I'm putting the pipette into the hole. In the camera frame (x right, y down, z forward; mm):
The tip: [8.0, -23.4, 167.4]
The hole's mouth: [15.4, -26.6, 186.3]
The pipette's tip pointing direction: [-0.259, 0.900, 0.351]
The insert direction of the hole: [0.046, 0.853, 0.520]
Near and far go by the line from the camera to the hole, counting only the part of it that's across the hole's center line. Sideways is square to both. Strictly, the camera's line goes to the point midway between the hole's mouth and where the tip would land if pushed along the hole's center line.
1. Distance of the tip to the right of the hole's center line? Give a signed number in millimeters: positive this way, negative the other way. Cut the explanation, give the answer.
-6.1

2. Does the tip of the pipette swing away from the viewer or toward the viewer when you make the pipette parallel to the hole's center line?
away

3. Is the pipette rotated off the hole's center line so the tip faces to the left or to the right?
left

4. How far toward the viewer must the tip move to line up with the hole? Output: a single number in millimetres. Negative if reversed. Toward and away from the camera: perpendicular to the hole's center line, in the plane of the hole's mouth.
-18.2
